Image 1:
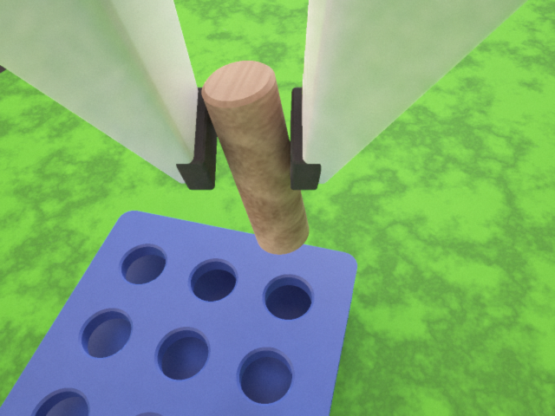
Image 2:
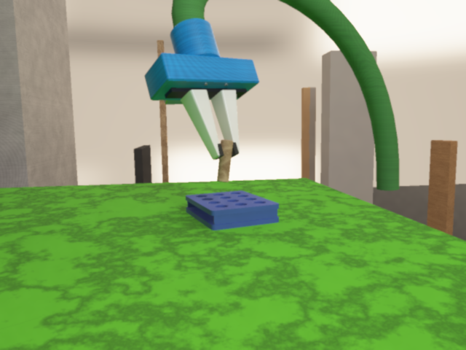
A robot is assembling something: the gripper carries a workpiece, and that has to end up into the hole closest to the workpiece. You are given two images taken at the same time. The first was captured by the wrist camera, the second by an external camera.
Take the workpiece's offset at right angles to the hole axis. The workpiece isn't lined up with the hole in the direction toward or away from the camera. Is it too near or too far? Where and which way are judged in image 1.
Too far
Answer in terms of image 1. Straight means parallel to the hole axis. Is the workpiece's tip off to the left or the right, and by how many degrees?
The right, 8°
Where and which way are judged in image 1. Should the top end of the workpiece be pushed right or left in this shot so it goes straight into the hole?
Right.
